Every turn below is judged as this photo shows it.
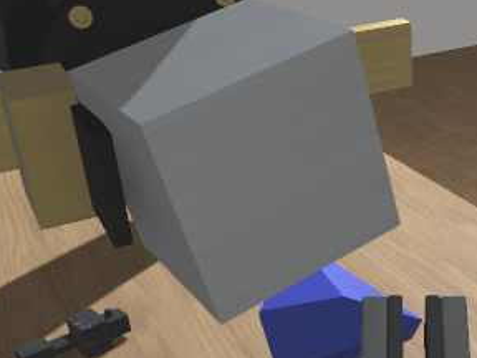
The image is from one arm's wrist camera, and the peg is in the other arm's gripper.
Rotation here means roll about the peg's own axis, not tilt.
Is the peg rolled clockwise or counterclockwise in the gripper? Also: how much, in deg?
11° counterclockwise
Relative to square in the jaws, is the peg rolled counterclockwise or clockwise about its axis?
counterclockwise
